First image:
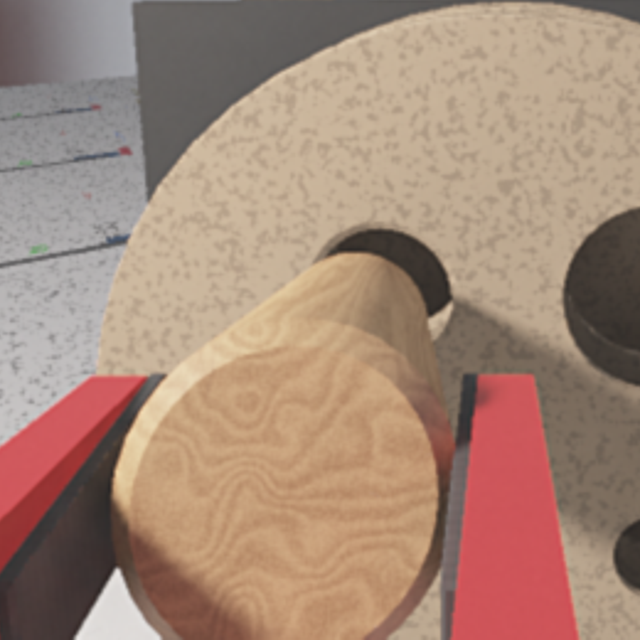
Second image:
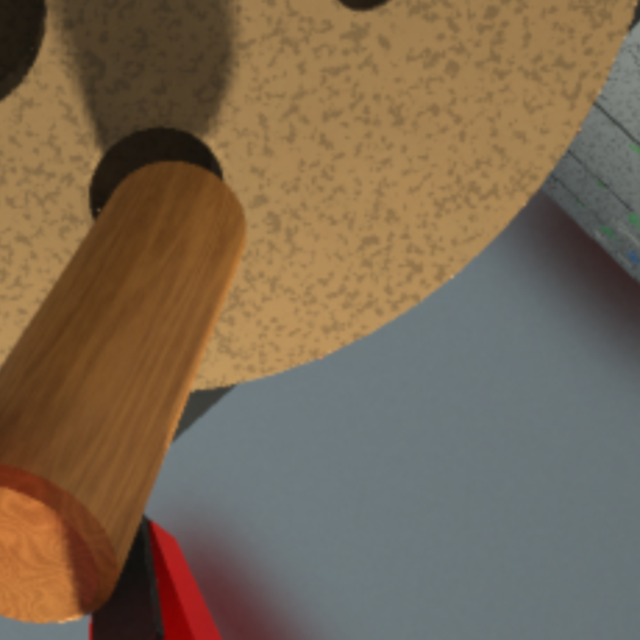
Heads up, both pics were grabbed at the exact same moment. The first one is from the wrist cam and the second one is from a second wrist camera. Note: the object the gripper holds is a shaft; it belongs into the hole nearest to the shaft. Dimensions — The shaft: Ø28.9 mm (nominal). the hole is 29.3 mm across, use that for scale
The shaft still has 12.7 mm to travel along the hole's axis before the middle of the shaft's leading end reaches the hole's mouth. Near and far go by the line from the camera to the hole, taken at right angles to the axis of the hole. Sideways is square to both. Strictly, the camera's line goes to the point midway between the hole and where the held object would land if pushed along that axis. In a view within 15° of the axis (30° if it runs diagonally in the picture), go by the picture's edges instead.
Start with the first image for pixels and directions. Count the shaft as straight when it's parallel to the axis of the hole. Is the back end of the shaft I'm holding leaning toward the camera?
Yes.
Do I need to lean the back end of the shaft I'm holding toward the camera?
No.
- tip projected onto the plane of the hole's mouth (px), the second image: [169, 201]
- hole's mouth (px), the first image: [382, 297]
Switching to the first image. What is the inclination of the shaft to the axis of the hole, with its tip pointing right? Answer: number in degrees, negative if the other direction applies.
-2
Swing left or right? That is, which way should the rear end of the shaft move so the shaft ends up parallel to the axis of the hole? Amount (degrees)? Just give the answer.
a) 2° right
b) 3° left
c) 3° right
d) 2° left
d
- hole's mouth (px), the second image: [156, 196]
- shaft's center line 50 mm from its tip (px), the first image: [332, 382]
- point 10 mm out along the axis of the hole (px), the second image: [162, 213]
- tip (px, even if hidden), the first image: [352, 328]
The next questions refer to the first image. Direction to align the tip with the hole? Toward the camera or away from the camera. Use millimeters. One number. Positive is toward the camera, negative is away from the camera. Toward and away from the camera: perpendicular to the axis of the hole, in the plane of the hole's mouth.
2.2
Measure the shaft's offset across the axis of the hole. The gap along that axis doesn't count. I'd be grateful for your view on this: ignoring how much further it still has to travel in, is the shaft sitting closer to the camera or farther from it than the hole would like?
farther
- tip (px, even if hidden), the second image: [177, 224]
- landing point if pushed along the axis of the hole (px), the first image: [368, 300]
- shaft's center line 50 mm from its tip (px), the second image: [108, 359]
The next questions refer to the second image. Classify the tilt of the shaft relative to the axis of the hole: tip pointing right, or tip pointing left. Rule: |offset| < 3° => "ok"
right
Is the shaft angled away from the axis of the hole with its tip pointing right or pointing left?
right
